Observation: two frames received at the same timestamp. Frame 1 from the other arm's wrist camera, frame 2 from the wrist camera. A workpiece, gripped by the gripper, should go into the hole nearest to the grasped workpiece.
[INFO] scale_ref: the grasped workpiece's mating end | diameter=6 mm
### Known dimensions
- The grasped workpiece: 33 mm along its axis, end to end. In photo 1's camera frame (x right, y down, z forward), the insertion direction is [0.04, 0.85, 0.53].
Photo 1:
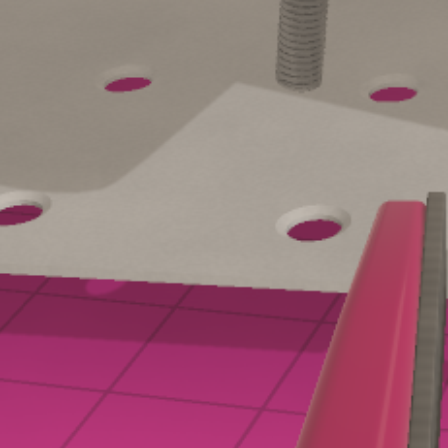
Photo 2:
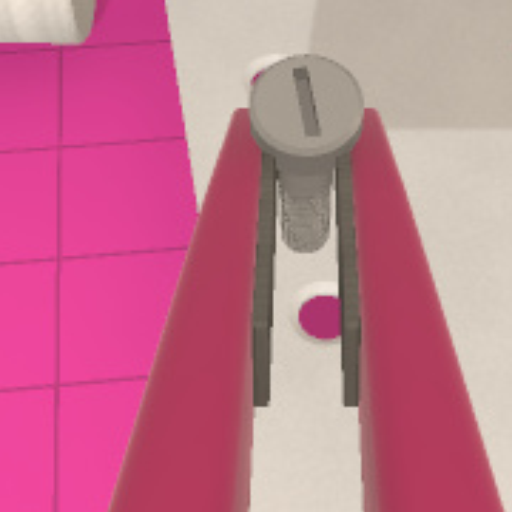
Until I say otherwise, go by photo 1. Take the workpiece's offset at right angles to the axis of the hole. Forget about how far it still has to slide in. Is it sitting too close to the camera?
Yes
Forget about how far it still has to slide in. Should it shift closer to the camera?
No
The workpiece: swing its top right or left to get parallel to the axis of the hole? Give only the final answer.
Left
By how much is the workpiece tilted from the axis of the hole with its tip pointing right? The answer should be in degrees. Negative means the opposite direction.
-10
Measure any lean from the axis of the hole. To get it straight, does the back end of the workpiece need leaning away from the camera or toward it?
Away from the camera
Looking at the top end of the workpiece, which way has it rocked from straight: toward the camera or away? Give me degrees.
Toward the camera, 5°
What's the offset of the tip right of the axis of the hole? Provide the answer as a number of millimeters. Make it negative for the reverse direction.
0.3
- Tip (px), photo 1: (298, 81)
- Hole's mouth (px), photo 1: (313, 222)
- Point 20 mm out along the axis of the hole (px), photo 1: (296, 85)
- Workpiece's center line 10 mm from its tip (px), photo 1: (303, 9)
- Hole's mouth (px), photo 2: (325, 312)
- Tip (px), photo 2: (305, 232)
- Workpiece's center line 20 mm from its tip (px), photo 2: (305, 158)
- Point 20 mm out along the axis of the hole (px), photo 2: (327, 229)
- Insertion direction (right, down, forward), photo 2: [-0.02, 0.59, 0.81]
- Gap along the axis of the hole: 22.1 mm
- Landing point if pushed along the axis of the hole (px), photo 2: (305, 325)
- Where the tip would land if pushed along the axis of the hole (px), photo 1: (317, 234)
